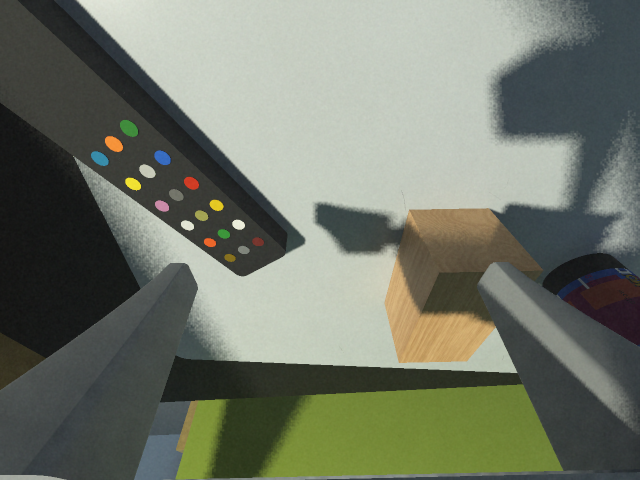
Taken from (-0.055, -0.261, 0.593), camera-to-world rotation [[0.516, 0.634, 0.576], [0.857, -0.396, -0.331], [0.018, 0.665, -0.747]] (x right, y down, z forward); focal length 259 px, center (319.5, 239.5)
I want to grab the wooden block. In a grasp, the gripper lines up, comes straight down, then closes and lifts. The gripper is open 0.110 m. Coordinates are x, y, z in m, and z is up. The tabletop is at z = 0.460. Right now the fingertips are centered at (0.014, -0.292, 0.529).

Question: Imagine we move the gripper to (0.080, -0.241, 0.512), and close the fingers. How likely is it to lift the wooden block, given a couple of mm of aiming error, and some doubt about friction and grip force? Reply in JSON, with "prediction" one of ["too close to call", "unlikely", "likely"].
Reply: {"prediction": "too close to call"}
